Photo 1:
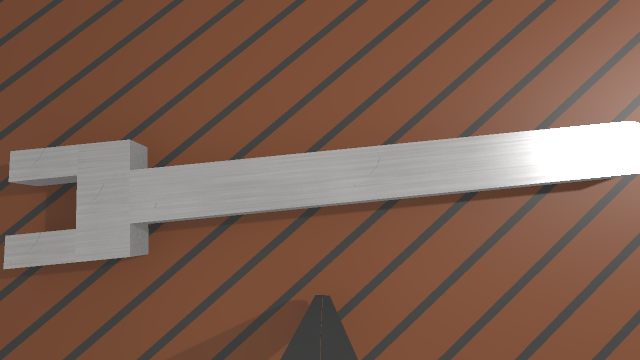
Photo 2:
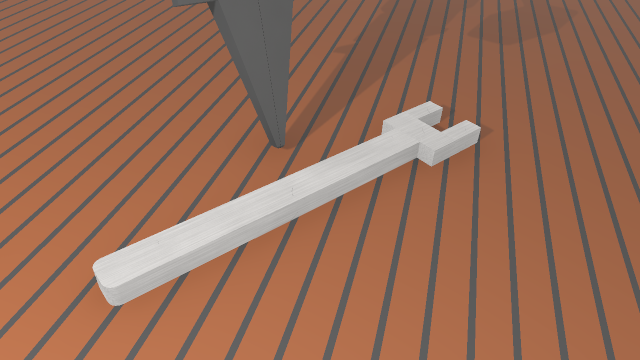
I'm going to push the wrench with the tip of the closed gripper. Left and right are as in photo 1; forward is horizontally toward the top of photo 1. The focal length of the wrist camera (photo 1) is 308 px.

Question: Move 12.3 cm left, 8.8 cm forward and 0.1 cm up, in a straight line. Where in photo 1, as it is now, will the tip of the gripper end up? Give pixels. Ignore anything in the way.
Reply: (78, 120)

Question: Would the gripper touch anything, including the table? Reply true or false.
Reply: true
